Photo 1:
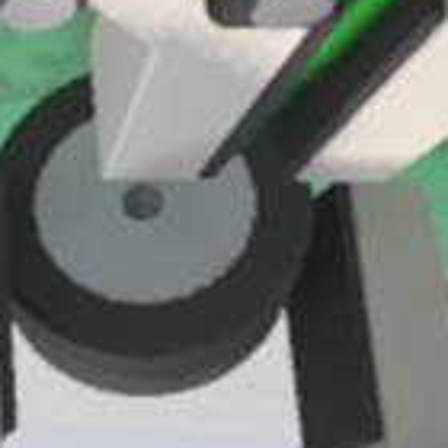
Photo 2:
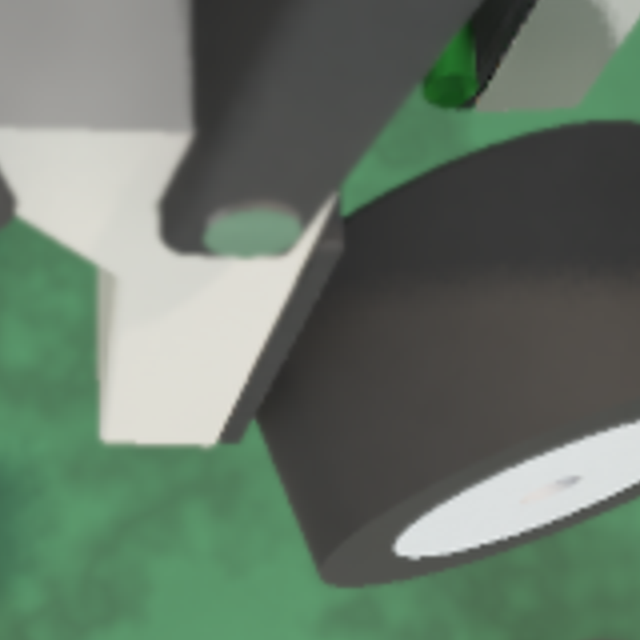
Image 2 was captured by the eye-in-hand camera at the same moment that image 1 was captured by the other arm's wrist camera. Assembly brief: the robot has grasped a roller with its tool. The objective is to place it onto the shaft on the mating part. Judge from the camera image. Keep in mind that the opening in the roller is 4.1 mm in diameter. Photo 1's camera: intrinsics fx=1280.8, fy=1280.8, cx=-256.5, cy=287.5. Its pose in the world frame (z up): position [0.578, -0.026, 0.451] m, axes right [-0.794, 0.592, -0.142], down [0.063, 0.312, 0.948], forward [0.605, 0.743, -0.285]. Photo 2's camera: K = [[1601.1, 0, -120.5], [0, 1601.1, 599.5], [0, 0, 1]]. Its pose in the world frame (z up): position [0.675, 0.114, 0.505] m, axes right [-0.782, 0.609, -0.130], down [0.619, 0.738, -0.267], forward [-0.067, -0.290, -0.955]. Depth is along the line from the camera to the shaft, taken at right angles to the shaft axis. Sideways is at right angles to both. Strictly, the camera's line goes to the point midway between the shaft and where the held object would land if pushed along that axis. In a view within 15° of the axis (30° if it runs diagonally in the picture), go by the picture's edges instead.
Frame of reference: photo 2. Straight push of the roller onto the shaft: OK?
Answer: Not yet. Swing the roller's back end 18° left and 8° towards the camera, pivoting on its leading end. Move the roller 1.3 mm right. Then guide it straight on.
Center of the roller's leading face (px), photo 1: x=142, y=201
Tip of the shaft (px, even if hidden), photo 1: x=203, y=156
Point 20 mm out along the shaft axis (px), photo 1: x=127, y=235
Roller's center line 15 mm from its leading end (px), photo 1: x=141, y=251
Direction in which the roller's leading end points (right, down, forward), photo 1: [-0.28, -0.30, -0.91]
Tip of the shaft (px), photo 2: x=450, y=100
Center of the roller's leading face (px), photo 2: x=443, y=256
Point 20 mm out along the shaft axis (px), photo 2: x=472, y=358
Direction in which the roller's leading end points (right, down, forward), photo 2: [-0.30, -0.91, 0.28]
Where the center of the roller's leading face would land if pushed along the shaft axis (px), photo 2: x=430, y=104
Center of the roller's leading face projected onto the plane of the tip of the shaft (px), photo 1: x=189, y=150
